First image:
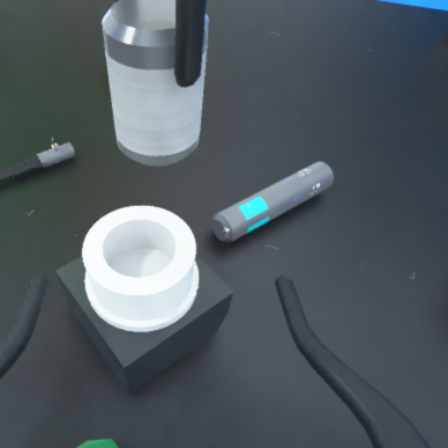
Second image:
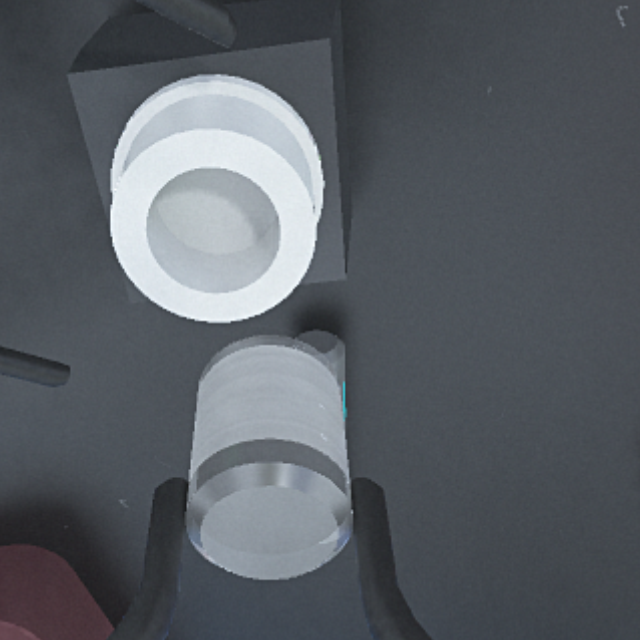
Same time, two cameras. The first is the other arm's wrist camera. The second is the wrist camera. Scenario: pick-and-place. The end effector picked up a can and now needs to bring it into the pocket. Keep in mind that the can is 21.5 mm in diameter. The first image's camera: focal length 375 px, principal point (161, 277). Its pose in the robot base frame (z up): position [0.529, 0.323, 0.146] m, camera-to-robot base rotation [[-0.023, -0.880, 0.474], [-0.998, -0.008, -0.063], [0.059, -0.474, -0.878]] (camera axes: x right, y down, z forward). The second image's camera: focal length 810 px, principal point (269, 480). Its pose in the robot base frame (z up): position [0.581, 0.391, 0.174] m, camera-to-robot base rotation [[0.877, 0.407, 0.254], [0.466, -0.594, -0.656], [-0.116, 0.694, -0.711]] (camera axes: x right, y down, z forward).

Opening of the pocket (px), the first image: (139, 246)
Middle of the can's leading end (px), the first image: (158, 144)
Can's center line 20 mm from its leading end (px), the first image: (156, 67)
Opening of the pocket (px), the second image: (213, 233)
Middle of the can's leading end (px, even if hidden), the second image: (269, 386)
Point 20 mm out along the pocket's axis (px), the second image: (206, 296)
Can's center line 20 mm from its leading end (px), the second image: (269, 475)
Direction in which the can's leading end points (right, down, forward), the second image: [0.00, -0.69, 0.73]
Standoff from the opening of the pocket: 2.59 cm
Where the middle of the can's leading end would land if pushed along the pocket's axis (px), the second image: (269, 298)
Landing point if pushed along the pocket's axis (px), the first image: (159, 212)
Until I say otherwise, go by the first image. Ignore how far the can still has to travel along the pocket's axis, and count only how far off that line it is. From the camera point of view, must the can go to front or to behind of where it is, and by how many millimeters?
To front, 13.7 mm
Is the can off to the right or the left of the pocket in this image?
The right
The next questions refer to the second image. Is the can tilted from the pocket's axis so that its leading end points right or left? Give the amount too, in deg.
0°
